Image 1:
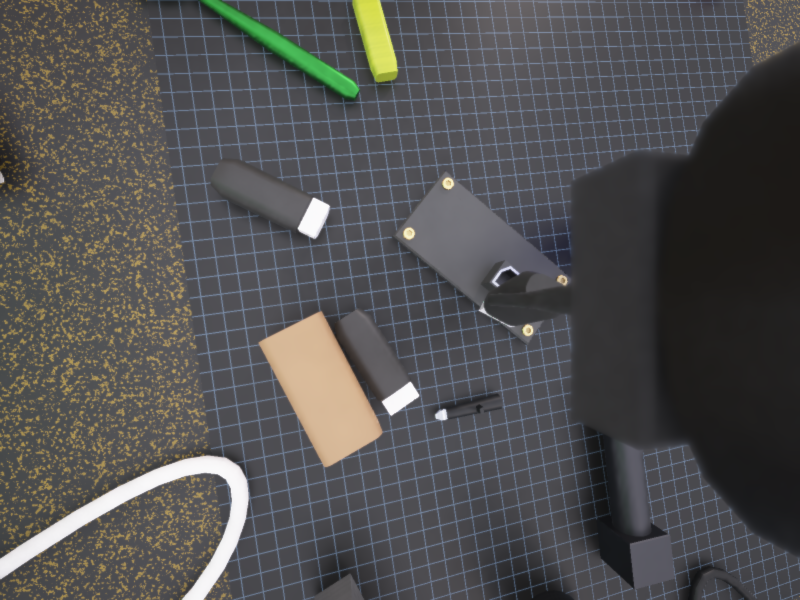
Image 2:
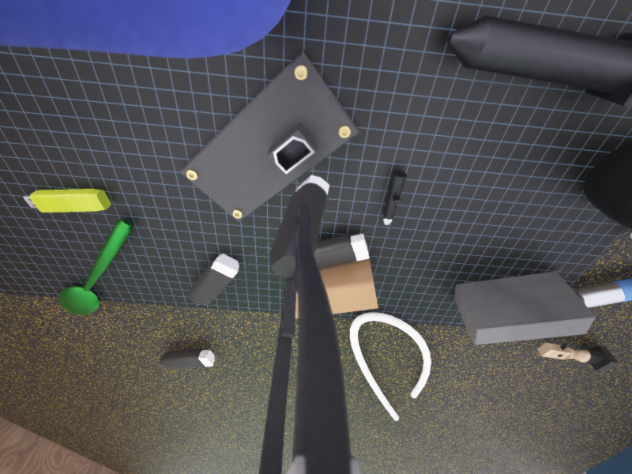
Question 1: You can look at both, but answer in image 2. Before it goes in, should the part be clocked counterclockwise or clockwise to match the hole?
clockwise

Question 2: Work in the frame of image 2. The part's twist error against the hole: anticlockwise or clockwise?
The twist error is anticlockwise.

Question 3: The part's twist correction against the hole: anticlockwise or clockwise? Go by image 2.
The twist correction is clockwise.

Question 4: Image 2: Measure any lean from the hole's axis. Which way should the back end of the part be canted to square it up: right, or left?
It should be canted right.

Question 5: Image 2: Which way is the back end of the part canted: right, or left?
It's canted left.

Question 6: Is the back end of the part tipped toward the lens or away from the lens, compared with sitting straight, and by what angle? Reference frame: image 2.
Away from the lens, 7.1°

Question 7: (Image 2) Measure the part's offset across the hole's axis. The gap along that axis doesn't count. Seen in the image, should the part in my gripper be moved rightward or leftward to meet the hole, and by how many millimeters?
Leftward, 11.5 mm

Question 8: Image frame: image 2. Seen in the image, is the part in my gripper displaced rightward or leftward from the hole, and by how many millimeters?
Rightward, 11.5 mm

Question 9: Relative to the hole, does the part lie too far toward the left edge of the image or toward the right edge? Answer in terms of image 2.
It lies too far toward the right edge.

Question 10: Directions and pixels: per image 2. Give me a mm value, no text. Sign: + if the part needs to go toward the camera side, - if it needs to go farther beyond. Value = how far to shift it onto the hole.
12.0
